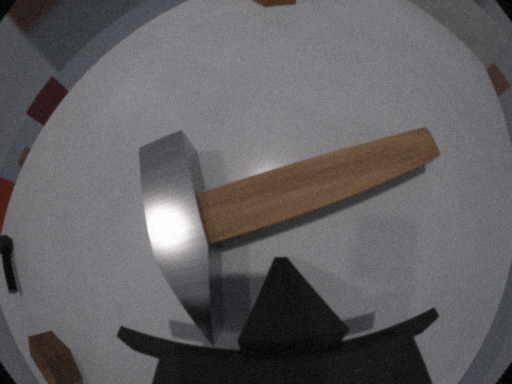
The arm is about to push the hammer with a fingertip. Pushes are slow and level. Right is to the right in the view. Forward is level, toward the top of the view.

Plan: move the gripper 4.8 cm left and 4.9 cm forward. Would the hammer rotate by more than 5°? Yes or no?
Yes

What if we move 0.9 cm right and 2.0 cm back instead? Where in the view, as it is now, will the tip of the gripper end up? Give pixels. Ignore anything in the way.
(296, 294)

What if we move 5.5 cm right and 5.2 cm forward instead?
(361, 171)
